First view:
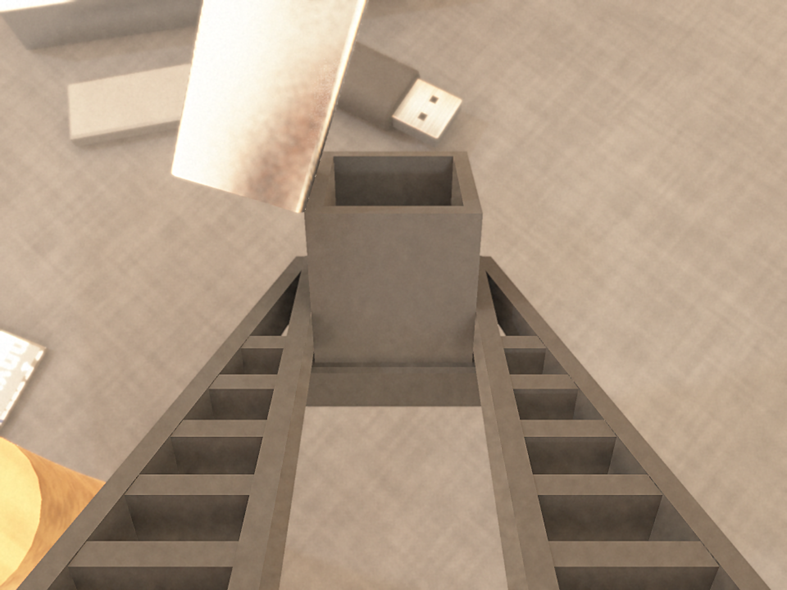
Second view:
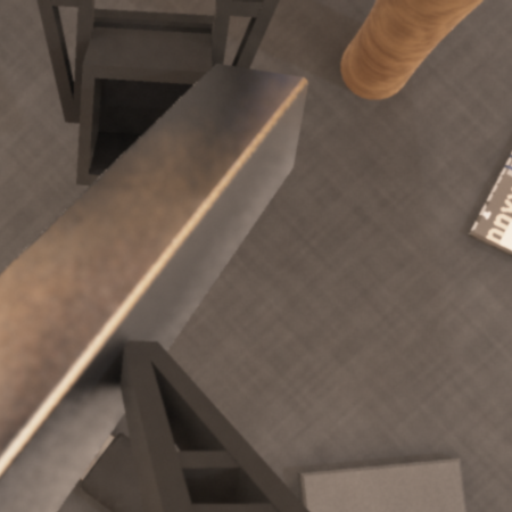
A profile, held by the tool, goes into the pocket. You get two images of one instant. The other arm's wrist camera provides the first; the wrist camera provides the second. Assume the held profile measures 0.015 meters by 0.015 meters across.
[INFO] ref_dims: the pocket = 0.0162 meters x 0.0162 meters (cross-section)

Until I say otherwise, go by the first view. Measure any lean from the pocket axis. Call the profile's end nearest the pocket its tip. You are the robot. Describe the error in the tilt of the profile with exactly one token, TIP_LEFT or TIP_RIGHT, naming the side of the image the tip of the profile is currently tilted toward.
TIP_LEFT
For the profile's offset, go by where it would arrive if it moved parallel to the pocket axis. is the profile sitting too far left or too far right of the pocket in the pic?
too far left
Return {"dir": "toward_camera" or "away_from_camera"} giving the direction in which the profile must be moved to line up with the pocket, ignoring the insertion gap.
{"dir": "away_from_camera"}
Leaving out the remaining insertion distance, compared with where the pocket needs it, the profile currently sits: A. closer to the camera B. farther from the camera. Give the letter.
A
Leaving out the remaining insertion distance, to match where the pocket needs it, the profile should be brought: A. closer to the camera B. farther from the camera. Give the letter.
B
